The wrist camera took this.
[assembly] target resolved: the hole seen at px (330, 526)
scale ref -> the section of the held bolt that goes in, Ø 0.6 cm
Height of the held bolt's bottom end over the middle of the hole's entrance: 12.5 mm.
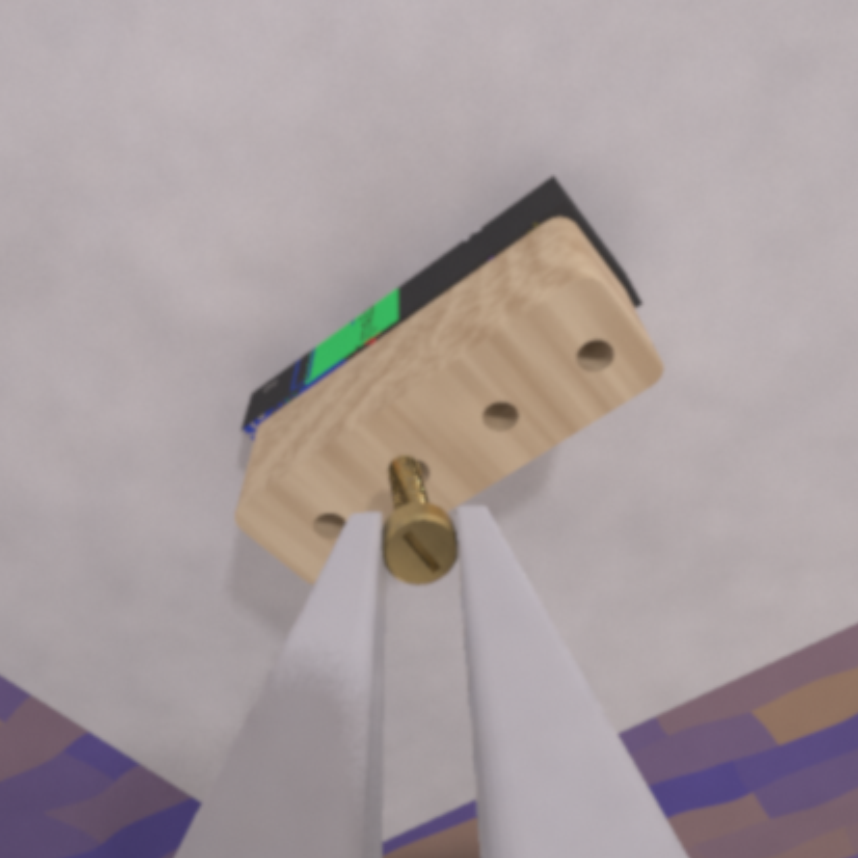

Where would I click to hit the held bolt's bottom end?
[403, 469]
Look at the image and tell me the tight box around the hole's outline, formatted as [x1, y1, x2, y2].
[312, 513, 347, 538]
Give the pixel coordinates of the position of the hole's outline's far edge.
[329, 538]
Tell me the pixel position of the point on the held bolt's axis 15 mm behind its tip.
[411, 506]
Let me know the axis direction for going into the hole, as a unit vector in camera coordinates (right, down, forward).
[-0.05, -0.48, 0.88]
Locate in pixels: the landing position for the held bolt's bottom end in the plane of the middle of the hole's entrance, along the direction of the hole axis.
[403, 427]
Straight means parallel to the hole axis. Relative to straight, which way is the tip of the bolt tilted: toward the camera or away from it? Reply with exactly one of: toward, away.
away
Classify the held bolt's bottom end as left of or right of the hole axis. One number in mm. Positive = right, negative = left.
13.5
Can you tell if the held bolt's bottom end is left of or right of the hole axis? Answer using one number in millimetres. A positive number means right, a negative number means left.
13.5
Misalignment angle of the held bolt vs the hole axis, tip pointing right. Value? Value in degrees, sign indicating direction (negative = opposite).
-4
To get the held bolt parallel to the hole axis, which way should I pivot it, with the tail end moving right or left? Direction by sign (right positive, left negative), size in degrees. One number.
-4
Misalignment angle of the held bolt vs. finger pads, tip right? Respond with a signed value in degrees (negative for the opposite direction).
-6
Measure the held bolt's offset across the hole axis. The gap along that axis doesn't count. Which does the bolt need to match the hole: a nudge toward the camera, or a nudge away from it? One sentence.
It needs a nudge away from the camera.
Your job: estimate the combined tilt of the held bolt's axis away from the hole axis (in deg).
17
